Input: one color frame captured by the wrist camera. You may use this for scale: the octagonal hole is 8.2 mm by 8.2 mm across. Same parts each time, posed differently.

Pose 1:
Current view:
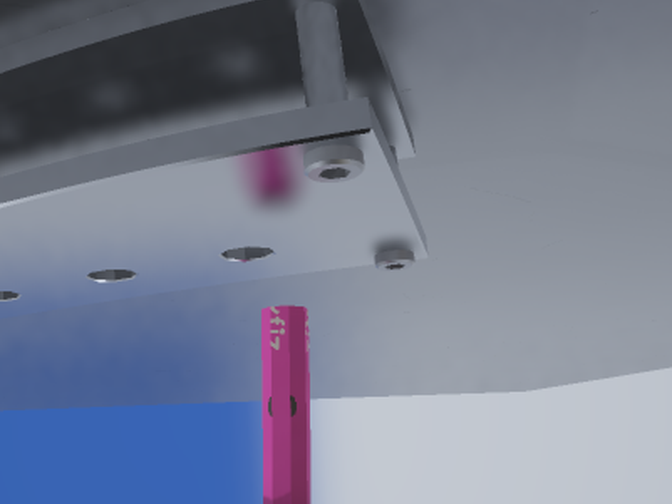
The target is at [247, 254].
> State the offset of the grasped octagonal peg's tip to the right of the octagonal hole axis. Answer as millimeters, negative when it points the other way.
+5.5
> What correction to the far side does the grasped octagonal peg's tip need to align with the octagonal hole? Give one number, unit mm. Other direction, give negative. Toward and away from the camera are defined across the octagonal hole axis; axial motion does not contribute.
-0.7
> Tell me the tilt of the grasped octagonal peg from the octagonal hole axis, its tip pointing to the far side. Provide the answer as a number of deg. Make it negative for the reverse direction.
-1

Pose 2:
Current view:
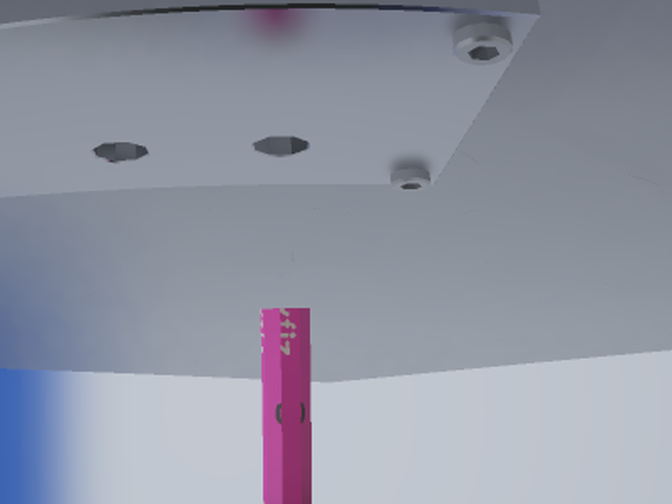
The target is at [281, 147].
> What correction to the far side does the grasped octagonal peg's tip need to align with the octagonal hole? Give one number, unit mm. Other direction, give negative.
-5.1
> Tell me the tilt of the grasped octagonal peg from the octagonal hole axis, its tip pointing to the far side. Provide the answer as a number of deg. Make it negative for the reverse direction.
-9

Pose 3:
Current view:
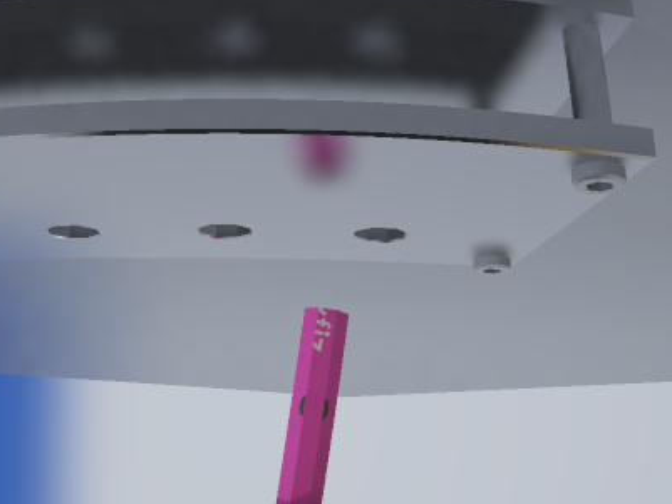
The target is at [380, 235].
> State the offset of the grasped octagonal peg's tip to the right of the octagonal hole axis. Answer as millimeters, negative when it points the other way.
-8.8
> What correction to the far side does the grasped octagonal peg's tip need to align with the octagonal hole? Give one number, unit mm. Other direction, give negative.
-3.5
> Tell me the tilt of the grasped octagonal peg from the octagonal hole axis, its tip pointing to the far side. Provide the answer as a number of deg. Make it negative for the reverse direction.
+1

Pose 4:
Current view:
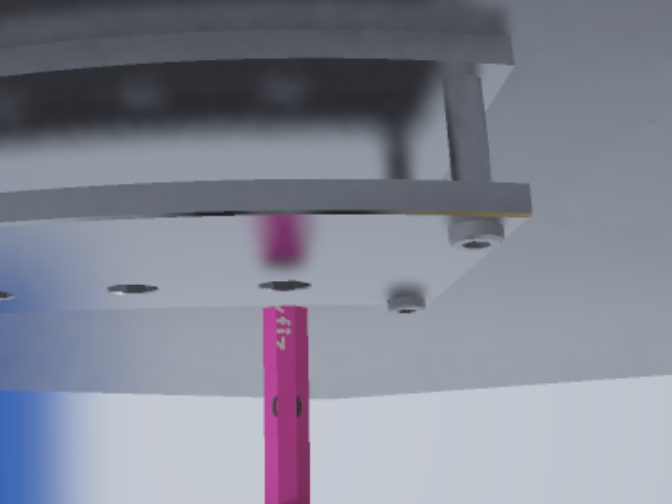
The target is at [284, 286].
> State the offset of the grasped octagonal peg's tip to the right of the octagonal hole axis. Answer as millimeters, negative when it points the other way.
0.0
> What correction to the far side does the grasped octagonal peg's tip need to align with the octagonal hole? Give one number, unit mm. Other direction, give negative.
0.0
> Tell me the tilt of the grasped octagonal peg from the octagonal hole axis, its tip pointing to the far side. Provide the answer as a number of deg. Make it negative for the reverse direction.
0

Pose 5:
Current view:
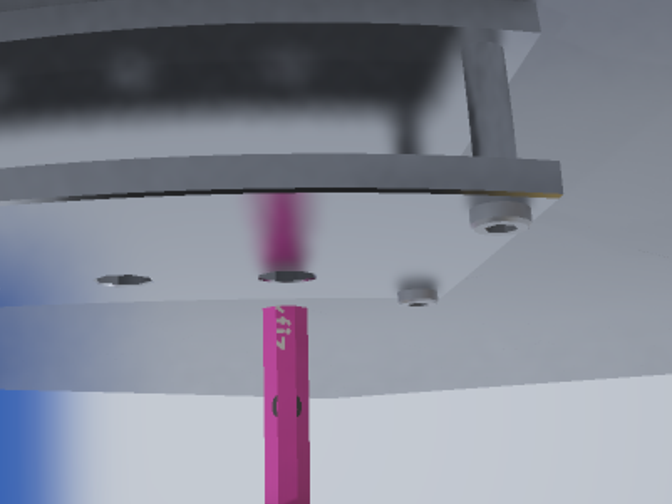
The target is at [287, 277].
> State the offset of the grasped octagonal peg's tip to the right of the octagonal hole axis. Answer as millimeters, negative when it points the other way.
-0.5
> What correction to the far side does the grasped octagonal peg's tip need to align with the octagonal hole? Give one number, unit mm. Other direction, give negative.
-9.2
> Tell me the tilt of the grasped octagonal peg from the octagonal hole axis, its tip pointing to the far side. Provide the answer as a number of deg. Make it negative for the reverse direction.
0
